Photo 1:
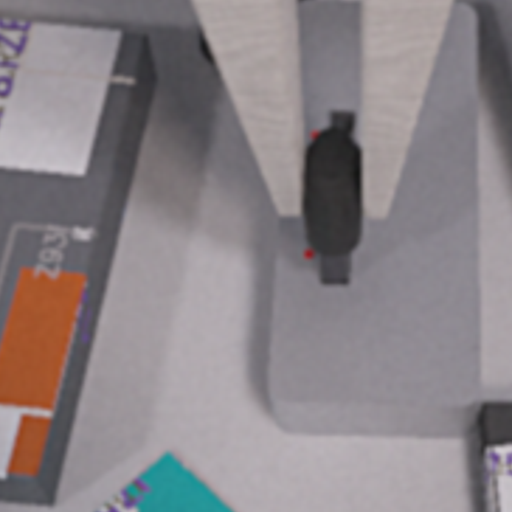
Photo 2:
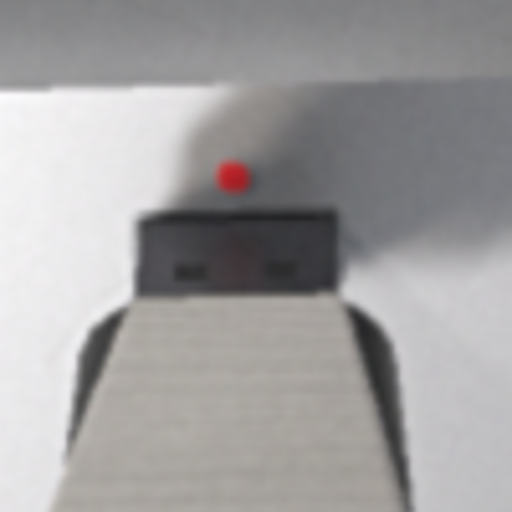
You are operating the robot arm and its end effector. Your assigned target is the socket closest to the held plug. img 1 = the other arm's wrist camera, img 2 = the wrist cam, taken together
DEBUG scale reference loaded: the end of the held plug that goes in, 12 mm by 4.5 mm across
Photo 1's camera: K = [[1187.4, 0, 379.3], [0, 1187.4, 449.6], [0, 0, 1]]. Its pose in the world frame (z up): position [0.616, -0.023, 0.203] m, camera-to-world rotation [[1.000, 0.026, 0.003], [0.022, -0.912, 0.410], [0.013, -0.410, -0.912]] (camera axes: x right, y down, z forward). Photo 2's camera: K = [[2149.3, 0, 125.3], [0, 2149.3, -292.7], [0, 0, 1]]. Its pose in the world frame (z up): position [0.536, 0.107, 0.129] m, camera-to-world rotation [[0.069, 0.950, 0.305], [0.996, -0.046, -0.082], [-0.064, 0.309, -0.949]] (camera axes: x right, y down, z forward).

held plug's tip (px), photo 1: (336, 254)
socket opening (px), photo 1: (336, 255)
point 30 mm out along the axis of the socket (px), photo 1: (332, 154)
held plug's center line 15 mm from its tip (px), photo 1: (334, 206)
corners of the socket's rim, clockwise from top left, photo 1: (324, 228), (349, 228), (347, 283), (322, 283)
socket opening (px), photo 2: (237, 250)
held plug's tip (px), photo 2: (238, 251)
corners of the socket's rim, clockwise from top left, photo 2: (134, 218), (336, 213), (340, 281), (139, 286)
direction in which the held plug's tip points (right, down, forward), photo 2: [0.06, -0.31, 0.95]
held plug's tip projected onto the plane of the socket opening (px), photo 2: (238, 249)
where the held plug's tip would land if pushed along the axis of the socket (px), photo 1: (336, 255)
